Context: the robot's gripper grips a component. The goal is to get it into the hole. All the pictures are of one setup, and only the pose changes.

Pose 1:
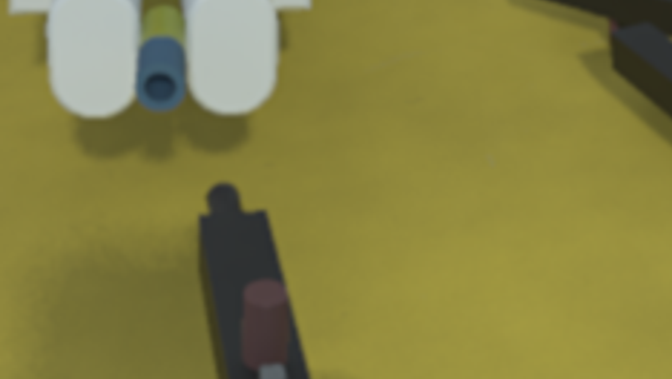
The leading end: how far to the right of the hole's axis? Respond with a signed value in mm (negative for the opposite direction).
9

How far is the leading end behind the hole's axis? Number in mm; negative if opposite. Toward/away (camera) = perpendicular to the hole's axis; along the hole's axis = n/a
3
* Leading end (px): (222,196)
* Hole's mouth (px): (160,87)
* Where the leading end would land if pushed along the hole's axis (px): (220,105)

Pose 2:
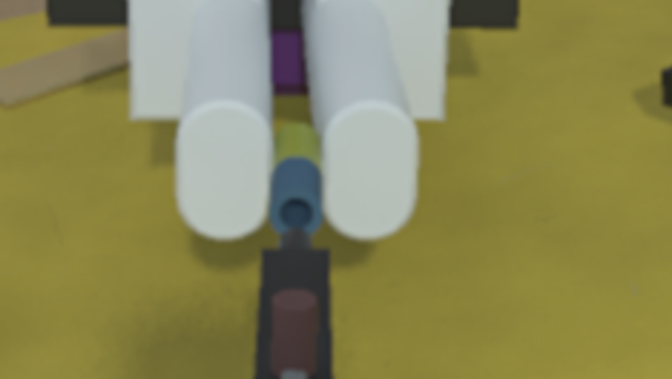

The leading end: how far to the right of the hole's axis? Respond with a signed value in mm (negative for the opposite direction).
0

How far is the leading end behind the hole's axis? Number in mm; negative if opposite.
0
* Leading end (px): (295,241)
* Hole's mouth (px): (296,213)
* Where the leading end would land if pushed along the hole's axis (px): (296,213)

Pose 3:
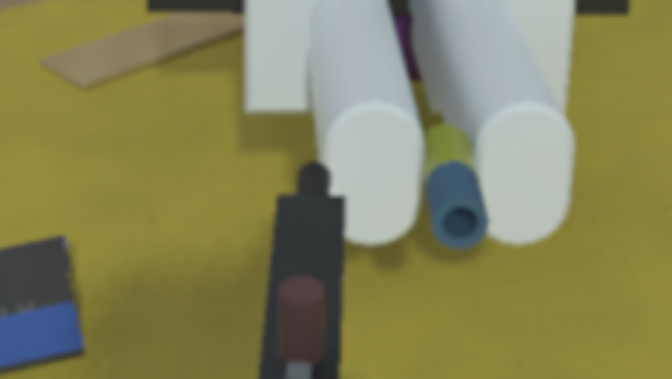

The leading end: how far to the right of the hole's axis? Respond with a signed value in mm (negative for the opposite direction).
-17

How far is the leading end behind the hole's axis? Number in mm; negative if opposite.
-10
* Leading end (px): (314,174)
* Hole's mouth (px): (460,222)
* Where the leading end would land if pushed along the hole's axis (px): (314,166)

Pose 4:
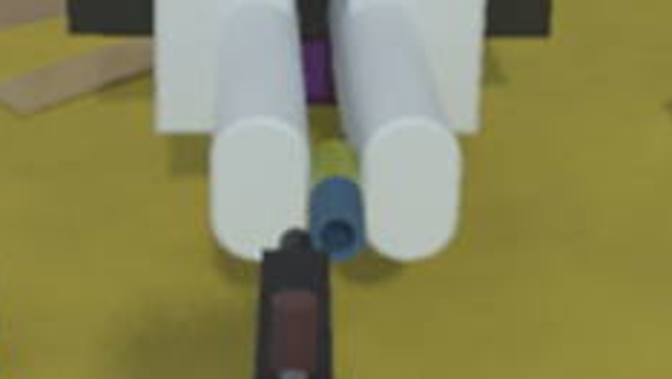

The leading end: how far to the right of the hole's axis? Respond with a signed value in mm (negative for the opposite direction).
-5

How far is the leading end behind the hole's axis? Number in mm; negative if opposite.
0
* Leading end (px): (295,241)
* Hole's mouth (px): (338,235)
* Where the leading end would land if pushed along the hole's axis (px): (295,239)

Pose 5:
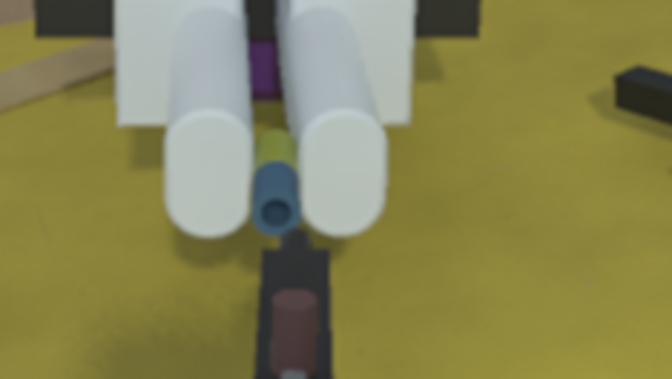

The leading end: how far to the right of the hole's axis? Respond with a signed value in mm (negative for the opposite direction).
3

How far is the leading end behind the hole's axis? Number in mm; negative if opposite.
-8
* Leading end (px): (295,241)
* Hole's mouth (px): (276,213)
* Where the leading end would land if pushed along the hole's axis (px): (292,163)

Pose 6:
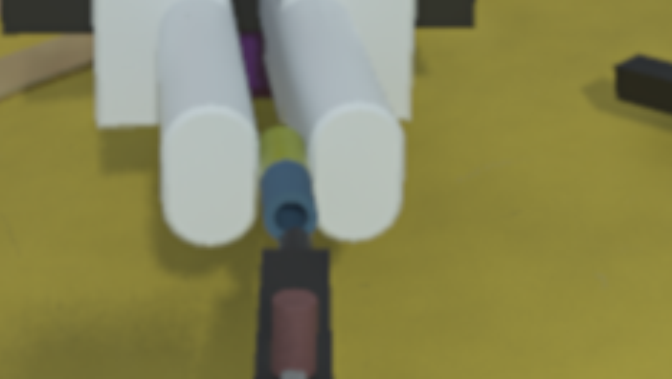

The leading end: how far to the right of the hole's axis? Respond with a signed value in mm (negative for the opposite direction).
0
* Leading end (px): (295,241)
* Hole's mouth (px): (291,217)
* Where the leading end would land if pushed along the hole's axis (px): (292,217)

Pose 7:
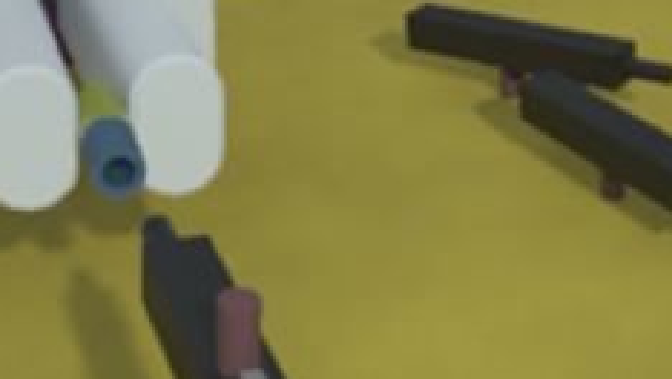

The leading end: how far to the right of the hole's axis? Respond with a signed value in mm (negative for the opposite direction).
2

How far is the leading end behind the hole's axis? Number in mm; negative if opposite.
4
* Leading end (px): (155,228)
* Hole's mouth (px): (119,172)
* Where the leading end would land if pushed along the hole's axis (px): (143,193)

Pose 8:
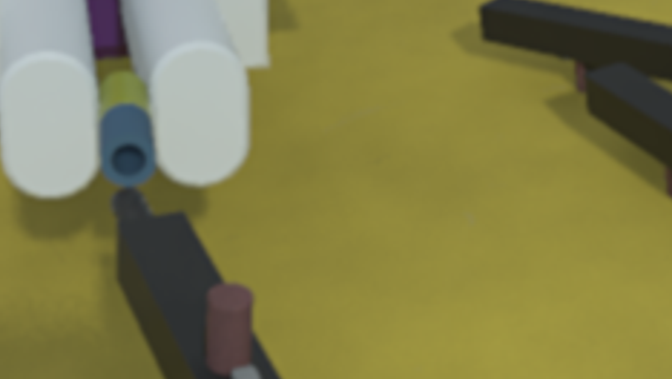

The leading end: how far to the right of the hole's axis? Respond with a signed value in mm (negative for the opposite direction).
-1

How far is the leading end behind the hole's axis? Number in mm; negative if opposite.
1
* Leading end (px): (126,200)
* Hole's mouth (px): (128,160)
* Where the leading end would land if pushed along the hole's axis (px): (124,171)
